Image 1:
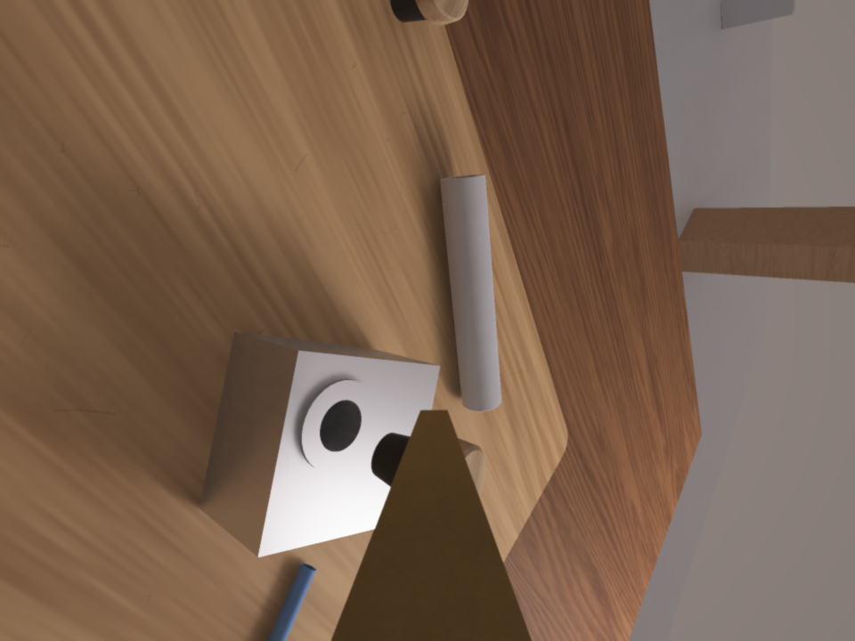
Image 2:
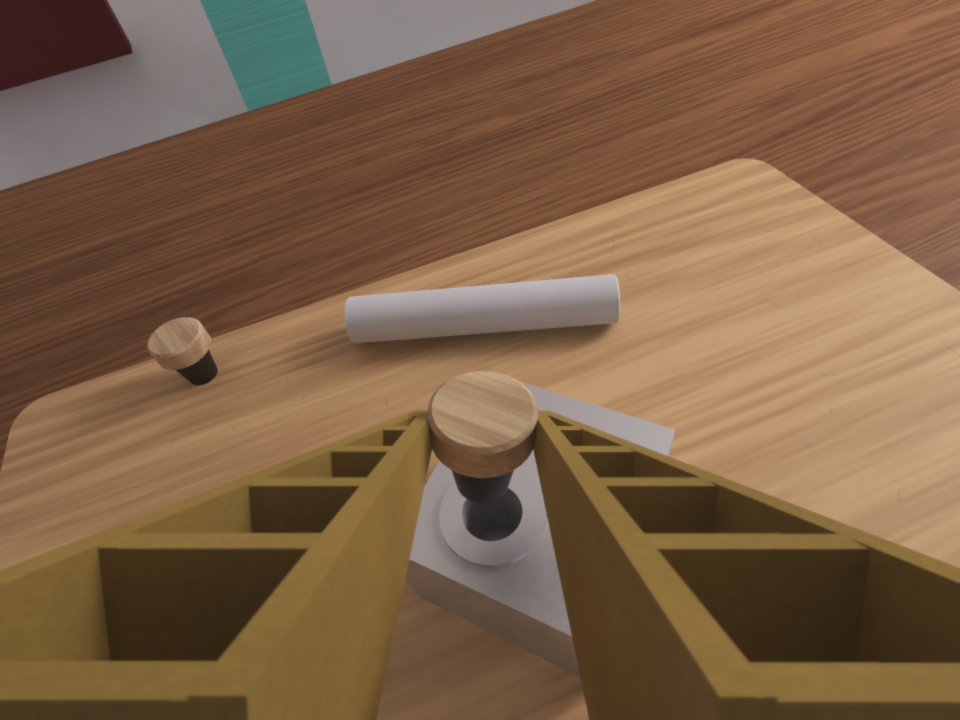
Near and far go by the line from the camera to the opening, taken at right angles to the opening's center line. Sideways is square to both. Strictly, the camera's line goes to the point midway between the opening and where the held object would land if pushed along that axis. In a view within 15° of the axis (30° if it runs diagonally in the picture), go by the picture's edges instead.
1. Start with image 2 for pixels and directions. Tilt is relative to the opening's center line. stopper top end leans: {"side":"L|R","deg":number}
{"side":"R","deg":8}

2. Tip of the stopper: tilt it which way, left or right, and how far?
8° to the right

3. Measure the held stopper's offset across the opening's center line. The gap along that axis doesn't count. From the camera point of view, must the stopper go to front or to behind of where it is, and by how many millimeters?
To behind, 3.3 mm

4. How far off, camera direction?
3.3 mm too close to the camera.

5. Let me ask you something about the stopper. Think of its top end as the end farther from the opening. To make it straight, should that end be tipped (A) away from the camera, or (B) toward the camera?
B

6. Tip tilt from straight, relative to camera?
5° toward the camera.

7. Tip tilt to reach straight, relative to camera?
5° away from the camera.
